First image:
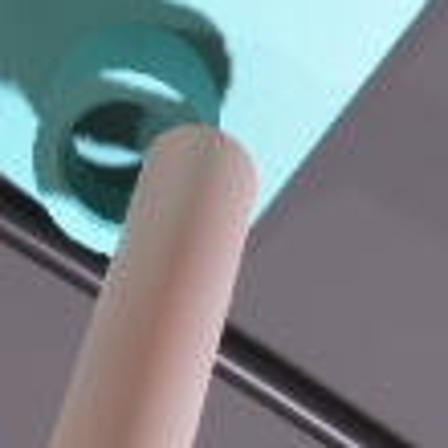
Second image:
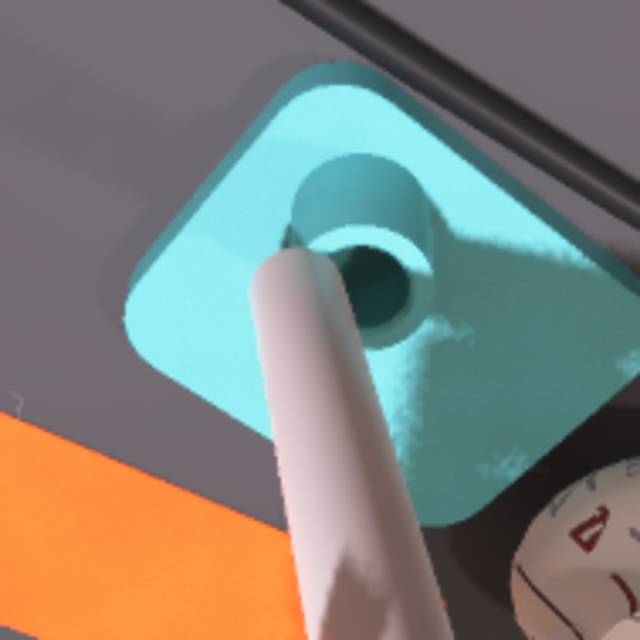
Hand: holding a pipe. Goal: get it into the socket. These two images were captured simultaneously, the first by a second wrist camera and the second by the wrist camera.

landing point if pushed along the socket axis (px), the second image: (297, 286)
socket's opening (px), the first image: (123, 166)
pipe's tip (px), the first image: (200, 179)
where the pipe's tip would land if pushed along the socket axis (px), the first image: (201, 174)
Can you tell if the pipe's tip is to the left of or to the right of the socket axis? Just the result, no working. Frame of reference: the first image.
right
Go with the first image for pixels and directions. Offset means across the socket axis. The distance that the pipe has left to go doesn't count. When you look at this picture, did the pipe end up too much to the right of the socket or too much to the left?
right
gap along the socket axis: 0.2 cm
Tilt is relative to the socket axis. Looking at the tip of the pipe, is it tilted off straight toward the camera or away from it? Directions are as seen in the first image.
Toward
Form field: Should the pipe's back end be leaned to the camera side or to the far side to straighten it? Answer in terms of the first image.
The back end should be leaned 13° to the camera side.
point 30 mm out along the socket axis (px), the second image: (361, 419)
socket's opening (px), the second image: (361, 291)
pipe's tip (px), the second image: (296, 293)
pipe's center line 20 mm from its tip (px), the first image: (172, 275)
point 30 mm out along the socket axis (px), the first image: (100, 259)
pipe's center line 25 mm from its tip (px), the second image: (313, 364)
